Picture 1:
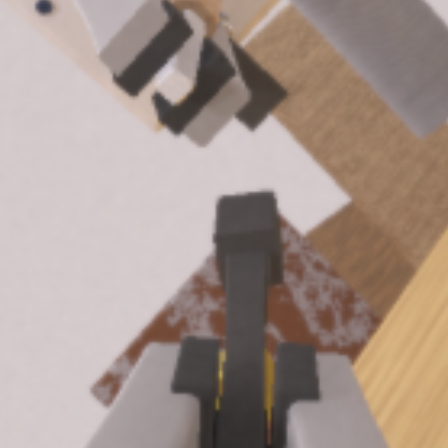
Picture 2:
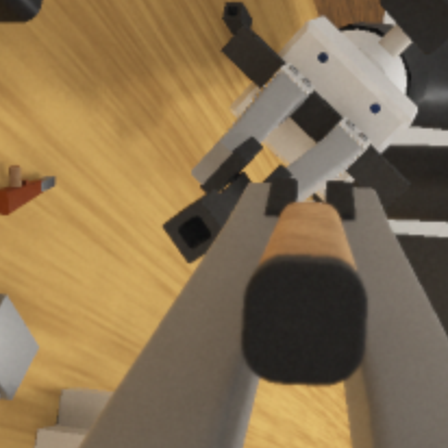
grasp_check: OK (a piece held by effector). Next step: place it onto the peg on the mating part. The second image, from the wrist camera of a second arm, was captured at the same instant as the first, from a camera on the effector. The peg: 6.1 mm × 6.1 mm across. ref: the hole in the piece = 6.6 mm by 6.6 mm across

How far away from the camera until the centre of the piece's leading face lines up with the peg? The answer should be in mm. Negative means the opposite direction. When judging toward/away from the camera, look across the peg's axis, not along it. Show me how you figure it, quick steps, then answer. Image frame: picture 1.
Leading end at [250, 219], peg at [174, 87]
Gap along the axis ≈ 9.9 mm
Pushed straight on, it lands at [251, 196]
Its miss has a component of 96.2 px farther from the camera
Scale that way ≈ 4.48 px/mm
Offset = 96.2 / 4.48 = 21.5 mm
Answer: -21.5

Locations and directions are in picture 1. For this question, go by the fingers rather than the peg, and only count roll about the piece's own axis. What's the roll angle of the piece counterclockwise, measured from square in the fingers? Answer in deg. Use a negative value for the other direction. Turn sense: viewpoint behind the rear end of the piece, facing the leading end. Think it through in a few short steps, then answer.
Across its leading end, its midline runs from [221, 223] to [279, 215]
Square in the fingers, that would run from [220, 217] to [279, 221]
So it's rolled about 12° counterclockwise
Answer: 12

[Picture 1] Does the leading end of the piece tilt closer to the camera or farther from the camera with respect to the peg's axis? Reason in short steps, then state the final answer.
If it were straight, the piece would be seen about 28° from end-on
It's seen about 23° from end-on
Its rear end leans 28 - 23 = 5° closer to the camera, so its leading end points farther from the camera
Answer: Farther

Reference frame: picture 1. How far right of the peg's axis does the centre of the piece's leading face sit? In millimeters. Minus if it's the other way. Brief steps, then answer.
Leading end at [250, 219], peg at [174, 87]
Gap along the axis ≈ 9.9 mm
Pushed straight on, it lands at [251, 196]
Its miss has a component of 92.4 px right
Scale that way ≈ 4.97 px/mm
Offset = 92.4 / 4.97 = 18.6 mm
Answer: 18.6
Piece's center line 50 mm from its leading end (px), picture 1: [245, 337]
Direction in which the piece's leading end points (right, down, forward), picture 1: [-0.03, -0.47, 0.88]
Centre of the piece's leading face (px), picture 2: [194, 232]
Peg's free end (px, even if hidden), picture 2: [310, 214]
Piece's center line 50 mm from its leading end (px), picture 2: [227, 201]
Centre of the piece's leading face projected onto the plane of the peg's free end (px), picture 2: [188, 237]

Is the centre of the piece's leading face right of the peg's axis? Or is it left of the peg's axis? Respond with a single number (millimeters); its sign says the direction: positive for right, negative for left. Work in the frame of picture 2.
-28.0

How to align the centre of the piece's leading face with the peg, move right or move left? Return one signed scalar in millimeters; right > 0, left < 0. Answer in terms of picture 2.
28.0
